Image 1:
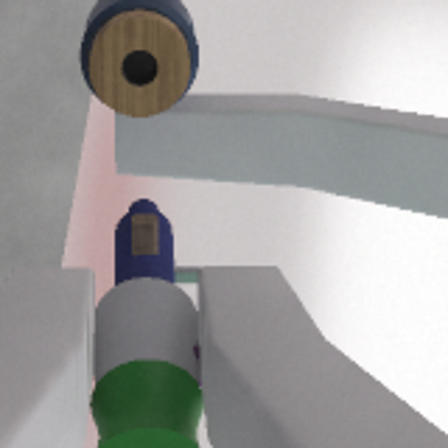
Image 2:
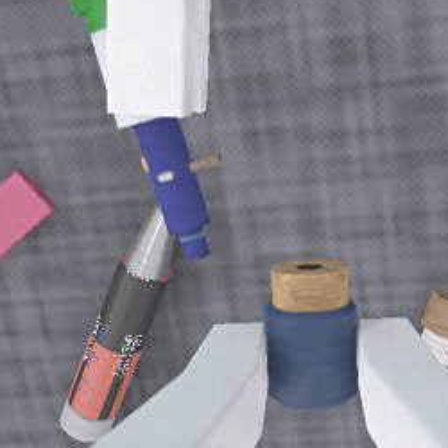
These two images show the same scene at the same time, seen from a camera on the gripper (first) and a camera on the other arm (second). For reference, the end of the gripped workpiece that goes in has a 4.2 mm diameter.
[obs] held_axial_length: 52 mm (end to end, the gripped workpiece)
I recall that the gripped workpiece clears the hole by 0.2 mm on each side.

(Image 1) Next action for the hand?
Tilt the gripped workpiece's rear end 14° up in the image, pivoting on its tip. Move the gripped workpiece 19.3 mm up in the image. Then guide it straight in.
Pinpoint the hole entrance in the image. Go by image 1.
(139, 68)
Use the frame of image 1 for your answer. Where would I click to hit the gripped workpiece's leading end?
(143, 211)
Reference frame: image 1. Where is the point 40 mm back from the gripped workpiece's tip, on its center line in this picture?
(147, 401)
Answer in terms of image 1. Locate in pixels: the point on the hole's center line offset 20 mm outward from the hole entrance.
(139, 101)
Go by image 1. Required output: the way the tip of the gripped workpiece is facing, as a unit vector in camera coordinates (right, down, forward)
[-0.04, -0.50, 0.87]
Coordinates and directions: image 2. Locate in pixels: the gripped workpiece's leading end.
(199, 257)
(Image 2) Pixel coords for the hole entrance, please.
(309, 266)
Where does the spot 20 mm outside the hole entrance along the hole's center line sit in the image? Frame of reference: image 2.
(305, 153)
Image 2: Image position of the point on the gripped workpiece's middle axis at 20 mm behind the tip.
(163, 146)
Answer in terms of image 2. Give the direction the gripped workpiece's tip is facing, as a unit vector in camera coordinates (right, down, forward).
[0.27, 0.94, 0.22]
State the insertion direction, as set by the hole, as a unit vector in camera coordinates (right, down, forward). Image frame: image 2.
[0.02, 0.98, 0.21]
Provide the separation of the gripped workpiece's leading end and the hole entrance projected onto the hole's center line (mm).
2.4 mm
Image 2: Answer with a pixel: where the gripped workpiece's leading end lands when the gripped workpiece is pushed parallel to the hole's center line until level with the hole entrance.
(200, 270)
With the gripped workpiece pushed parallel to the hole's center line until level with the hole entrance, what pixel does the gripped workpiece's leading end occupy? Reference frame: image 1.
(143, 206)
